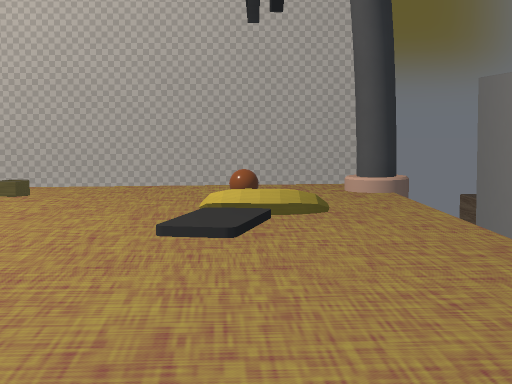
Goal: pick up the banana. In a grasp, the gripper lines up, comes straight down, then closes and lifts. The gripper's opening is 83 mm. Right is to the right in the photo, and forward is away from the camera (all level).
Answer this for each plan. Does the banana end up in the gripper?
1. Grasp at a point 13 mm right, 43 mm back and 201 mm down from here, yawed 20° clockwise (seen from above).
Yes
